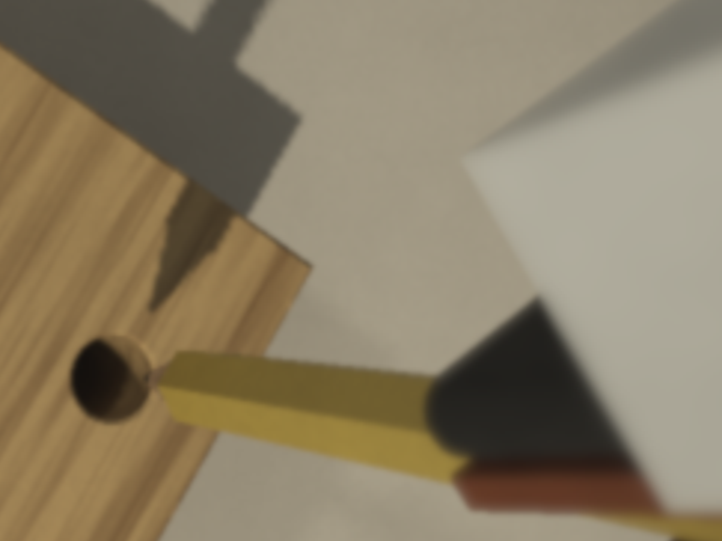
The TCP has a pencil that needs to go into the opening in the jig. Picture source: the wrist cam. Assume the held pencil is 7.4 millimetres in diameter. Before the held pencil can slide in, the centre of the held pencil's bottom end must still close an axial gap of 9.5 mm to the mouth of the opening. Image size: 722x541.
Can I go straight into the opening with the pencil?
Yes. It's lined up and straight, so guide it straight in.
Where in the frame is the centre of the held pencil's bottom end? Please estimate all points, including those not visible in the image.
[147, 378]
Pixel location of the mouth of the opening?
[113, 378]
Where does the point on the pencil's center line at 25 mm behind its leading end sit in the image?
[246, 394]
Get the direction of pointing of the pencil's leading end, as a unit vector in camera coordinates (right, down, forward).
[-0.41, -0.12, 0.90]
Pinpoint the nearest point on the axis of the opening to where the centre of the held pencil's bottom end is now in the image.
[143, 383]
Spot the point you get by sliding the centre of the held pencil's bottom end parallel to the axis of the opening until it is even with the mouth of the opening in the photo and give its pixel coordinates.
[117, 373]
